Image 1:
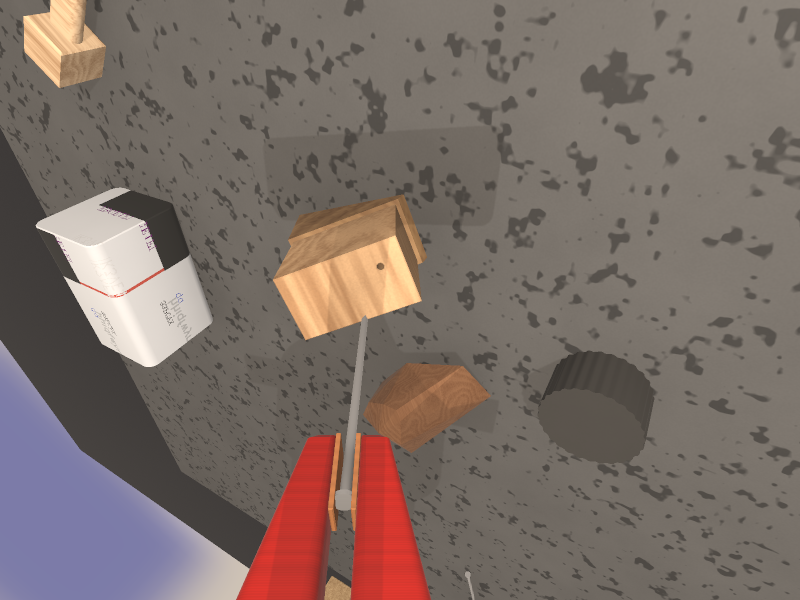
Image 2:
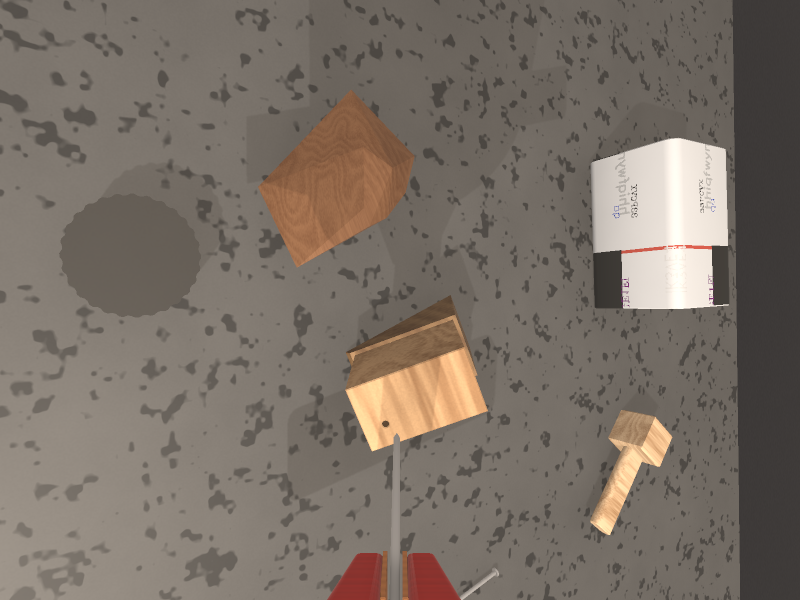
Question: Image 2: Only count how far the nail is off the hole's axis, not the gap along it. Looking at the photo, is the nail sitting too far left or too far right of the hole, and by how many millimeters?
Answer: Too far right, 4.0 mm
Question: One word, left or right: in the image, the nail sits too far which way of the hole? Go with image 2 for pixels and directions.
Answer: right
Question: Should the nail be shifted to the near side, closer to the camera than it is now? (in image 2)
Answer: No
